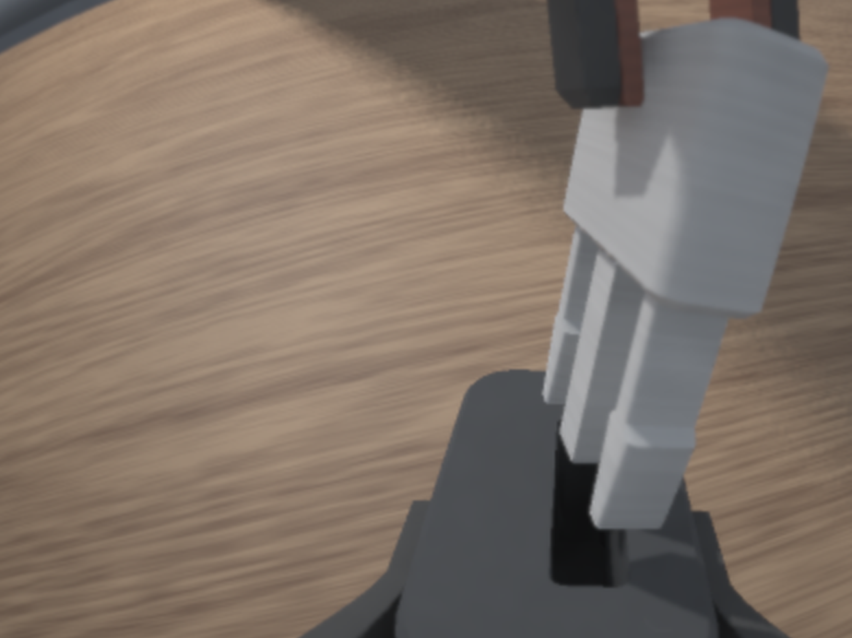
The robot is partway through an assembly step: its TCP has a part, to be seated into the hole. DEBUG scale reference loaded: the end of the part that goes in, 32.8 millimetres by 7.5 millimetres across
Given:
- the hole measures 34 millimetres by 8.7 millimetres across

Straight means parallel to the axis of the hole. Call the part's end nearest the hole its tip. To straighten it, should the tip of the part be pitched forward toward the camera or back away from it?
The tip should be pitched back away from the camera.
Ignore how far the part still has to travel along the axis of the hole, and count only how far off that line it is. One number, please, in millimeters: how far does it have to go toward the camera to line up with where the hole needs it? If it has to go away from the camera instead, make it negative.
+1 mm
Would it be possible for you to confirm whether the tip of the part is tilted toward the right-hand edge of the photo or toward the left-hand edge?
It is tilted toward the left-hand edge.
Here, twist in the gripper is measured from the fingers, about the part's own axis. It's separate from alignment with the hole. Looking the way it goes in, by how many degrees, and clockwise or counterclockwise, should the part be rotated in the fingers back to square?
It should be rotated 6.2° counterclockwise back to square.
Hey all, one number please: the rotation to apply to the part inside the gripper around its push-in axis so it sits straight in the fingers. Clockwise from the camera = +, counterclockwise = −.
-6.2°
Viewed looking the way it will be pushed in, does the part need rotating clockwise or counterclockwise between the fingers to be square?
counterclockwise
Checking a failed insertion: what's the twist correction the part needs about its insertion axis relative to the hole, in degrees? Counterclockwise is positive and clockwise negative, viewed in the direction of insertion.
-13.7°
